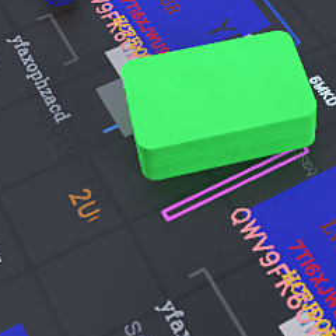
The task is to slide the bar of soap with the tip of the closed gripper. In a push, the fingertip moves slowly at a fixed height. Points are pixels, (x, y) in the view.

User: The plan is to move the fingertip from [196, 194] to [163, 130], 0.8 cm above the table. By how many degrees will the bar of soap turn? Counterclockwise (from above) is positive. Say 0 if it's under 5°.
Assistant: -29
